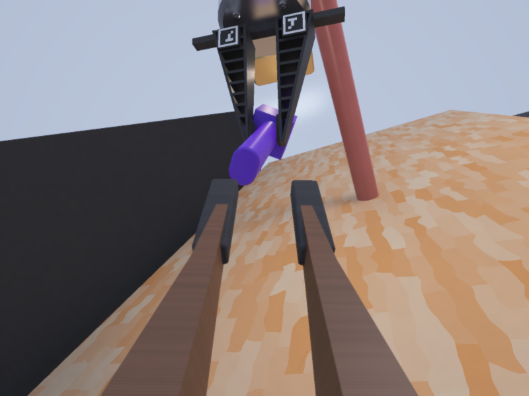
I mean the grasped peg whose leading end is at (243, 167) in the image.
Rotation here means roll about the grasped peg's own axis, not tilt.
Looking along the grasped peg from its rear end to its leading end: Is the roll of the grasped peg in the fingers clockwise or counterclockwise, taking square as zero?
Counterclockwise

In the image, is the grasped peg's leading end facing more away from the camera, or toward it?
Toward

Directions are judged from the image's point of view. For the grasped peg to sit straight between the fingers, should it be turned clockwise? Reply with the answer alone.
No
